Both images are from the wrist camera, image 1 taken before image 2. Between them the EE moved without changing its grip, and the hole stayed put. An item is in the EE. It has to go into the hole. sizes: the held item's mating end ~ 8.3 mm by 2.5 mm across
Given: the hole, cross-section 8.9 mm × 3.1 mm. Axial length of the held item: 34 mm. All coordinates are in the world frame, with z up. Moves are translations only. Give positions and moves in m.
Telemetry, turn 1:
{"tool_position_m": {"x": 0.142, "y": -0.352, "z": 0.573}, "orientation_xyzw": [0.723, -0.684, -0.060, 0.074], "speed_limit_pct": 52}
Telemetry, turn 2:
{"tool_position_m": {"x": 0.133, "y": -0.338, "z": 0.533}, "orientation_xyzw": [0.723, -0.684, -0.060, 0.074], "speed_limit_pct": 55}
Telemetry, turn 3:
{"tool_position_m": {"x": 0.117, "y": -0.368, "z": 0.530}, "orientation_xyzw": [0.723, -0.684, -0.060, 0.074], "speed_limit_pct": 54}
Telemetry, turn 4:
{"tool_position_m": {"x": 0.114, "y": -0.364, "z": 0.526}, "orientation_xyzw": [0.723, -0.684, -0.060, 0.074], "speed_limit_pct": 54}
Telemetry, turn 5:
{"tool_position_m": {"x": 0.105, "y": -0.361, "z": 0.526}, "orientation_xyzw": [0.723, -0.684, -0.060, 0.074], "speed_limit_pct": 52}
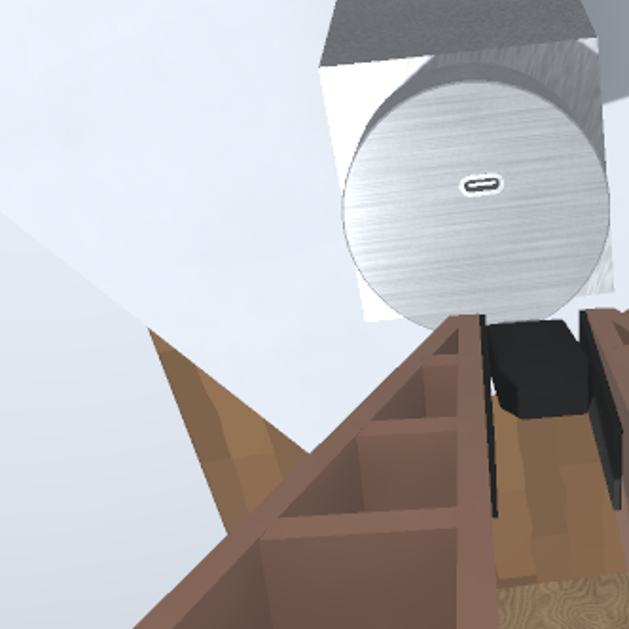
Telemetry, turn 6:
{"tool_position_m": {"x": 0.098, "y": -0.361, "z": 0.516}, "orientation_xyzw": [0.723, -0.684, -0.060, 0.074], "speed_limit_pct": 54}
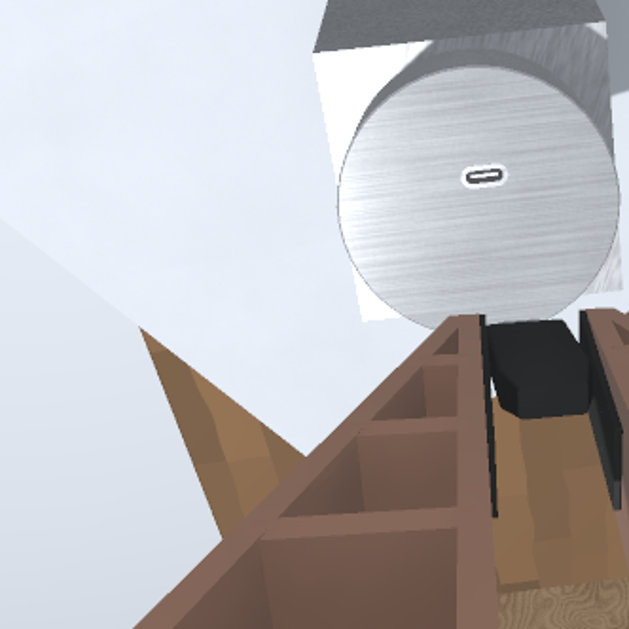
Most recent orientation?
[0.723, -0.684, -0.060, 0.074]
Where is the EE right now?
{"x": 0.098, "y": -0.361, "z": 0.516}
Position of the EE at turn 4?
{"x": 0.114, "y": -0.364, "z": 0.526}
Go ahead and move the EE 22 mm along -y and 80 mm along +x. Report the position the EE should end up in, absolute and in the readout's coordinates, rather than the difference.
{"x": 0.178, "y": -0.383, "z": 0.516}
